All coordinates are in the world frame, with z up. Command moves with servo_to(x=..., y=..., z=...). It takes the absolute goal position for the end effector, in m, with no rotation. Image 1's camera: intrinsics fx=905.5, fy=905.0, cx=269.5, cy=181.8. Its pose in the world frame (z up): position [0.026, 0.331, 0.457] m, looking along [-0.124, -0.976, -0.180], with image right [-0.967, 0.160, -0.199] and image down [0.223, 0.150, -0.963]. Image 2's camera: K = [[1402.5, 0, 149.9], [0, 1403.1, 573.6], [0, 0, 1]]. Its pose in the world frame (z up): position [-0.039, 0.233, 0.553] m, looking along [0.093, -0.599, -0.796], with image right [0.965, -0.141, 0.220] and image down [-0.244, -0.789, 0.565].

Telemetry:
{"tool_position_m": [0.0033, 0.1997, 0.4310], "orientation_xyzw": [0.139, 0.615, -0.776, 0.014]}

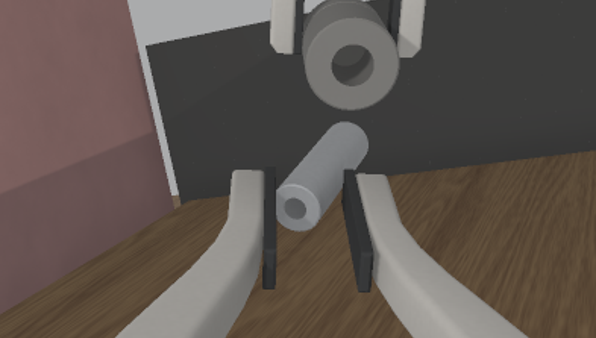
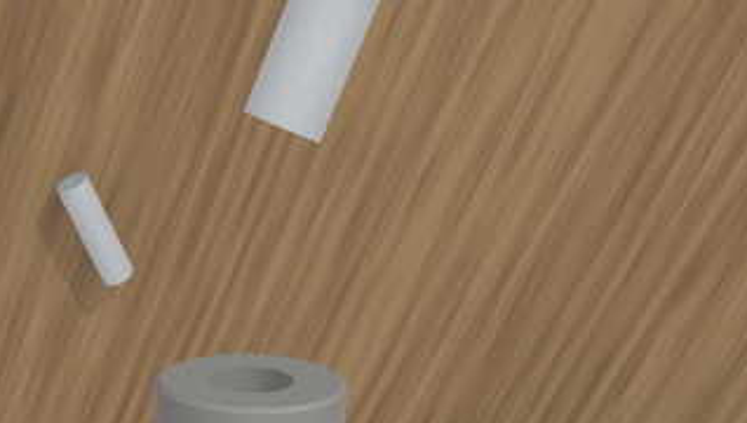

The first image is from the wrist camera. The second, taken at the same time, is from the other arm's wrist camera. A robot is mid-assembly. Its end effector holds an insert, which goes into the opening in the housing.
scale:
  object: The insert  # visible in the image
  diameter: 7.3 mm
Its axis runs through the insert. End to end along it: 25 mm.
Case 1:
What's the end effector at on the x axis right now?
0.0033
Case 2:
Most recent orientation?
[0.139, 0.615, -0.776, 0.014]
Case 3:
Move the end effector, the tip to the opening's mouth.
servo_to(x=-0.0045, y=0.1817, z=0.4418)
